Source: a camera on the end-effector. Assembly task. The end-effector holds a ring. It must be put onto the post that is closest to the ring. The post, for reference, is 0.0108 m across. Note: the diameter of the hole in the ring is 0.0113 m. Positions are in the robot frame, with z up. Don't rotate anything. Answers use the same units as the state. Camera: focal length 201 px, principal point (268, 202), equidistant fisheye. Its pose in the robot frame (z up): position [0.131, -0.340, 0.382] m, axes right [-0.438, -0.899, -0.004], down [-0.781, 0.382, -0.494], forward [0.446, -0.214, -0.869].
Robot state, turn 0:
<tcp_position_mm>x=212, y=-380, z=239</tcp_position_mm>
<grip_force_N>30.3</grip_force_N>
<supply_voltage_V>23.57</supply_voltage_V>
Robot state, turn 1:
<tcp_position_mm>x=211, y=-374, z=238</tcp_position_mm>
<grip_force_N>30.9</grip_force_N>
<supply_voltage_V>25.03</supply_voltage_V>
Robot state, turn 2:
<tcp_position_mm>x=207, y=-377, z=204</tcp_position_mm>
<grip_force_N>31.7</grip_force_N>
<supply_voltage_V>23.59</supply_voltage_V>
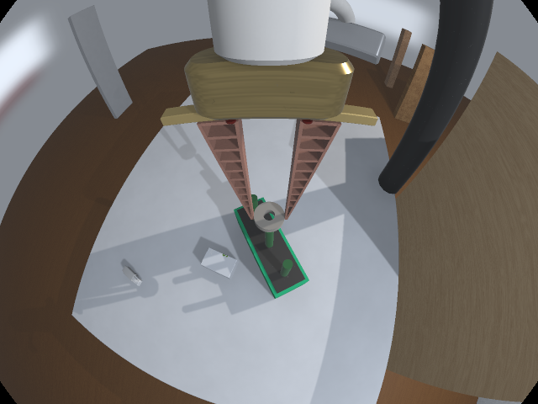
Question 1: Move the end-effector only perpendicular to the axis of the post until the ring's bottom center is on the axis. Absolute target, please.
x=207, y=-377, z=204
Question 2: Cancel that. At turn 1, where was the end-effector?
x=211, y=-374, z=238
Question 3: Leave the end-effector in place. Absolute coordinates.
x=207, y=-377, z=204
